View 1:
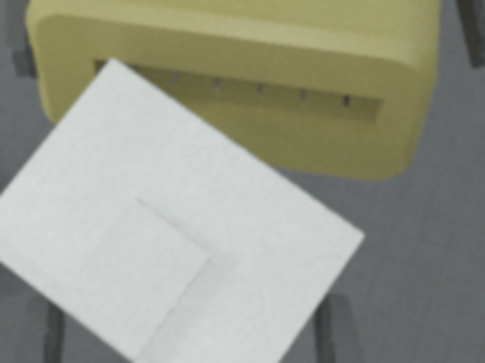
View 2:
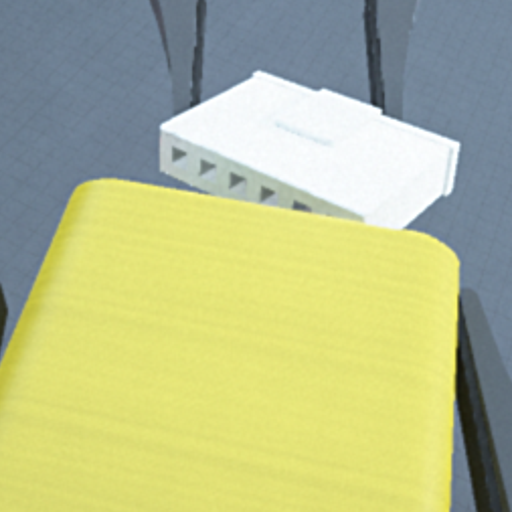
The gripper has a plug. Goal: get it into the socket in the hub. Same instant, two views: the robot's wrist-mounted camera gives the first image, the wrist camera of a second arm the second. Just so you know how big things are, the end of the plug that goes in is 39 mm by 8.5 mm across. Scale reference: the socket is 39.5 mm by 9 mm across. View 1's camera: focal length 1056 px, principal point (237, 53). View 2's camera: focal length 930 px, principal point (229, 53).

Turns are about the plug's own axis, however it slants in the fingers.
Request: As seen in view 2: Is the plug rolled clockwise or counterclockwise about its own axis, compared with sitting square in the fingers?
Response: Clockwise
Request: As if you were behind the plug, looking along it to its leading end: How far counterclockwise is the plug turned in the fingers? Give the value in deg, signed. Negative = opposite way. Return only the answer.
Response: 3
